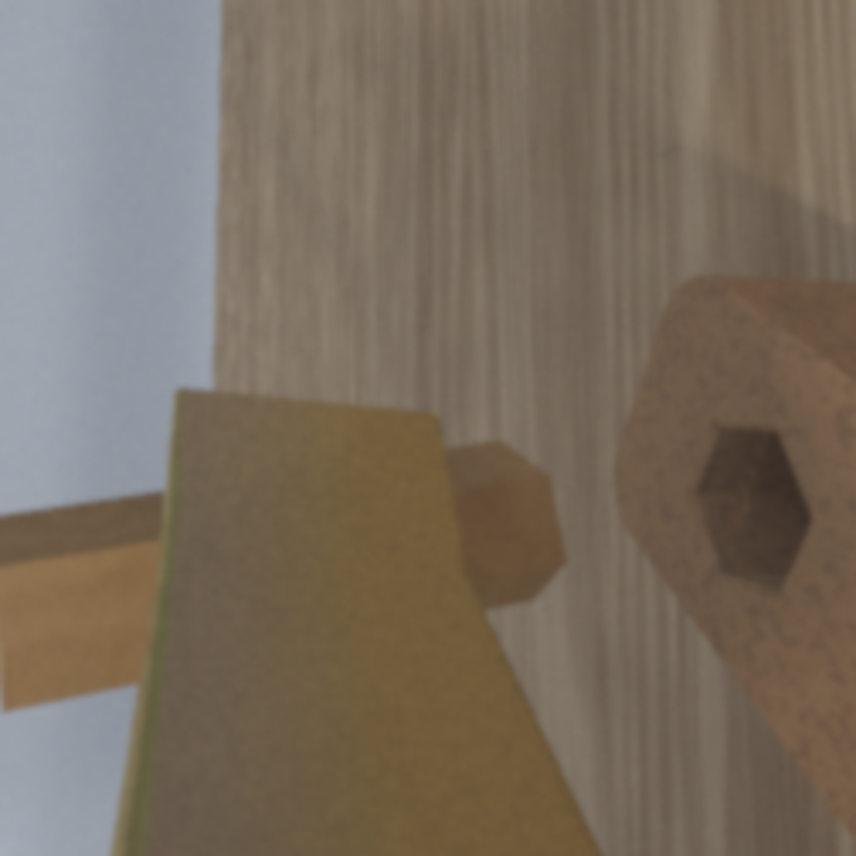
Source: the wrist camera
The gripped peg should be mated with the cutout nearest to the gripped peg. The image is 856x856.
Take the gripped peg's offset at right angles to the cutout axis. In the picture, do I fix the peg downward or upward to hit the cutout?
Fix it upward in the picture.

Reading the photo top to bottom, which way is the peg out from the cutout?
Toward the bottom

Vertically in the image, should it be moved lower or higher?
Higher

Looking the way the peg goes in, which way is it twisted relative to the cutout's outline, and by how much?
Clockwise, 21°

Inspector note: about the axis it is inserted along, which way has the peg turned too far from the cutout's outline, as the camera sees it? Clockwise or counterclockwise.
clockwise

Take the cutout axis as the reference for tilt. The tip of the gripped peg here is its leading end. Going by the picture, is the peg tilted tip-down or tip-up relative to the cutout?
tip-up

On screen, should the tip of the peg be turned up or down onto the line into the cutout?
down

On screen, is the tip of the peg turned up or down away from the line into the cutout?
up

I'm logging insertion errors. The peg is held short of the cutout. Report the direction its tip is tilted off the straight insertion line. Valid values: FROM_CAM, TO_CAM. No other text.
FROM_CAM

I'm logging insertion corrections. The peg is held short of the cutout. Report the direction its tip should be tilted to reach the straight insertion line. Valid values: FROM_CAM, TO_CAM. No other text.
TO_CAM
